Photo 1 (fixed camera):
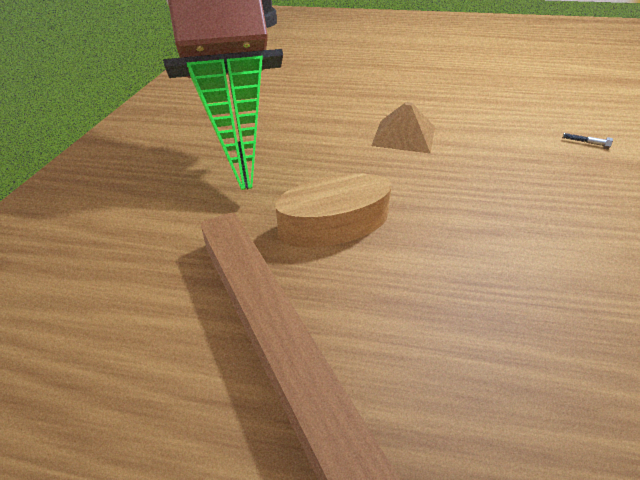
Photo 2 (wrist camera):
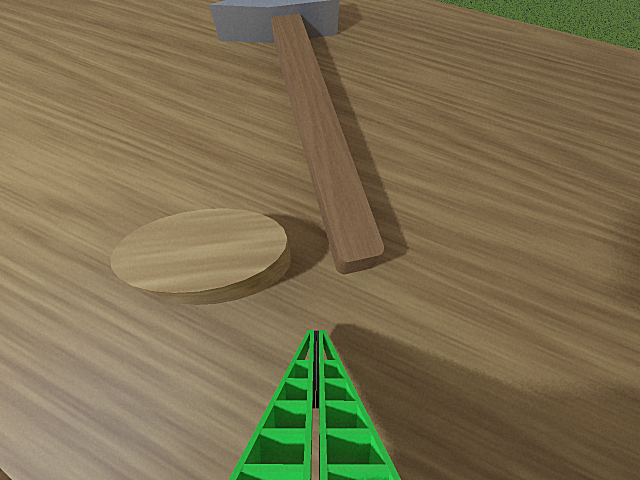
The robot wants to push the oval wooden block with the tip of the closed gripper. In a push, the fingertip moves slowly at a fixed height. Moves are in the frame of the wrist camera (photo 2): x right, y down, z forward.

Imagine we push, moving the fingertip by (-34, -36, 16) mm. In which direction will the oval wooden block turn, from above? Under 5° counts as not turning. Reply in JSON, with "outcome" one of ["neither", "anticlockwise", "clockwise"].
{"outcome": "anticlockwise"}

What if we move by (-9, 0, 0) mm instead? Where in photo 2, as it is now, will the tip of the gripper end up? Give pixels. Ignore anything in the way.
(298, 336)

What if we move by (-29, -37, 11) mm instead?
(262, 258)

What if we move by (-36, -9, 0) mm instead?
(243, 317)

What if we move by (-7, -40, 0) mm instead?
(301, 255)
